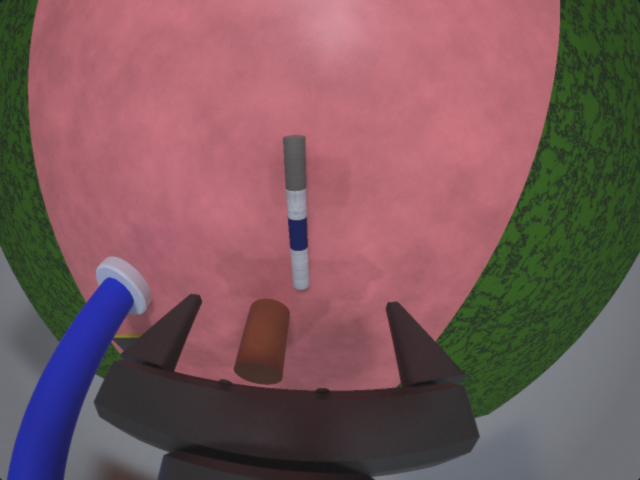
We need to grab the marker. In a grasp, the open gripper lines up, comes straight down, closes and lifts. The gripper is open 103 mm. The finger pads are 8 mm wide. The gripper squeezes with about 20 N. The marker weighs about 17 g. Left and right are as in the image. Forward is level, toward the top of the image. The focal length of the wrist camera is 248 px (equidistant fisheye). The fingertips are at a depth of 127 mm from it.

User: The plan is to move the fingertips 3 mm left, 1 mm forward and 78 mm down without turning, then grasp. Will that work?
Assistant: No.
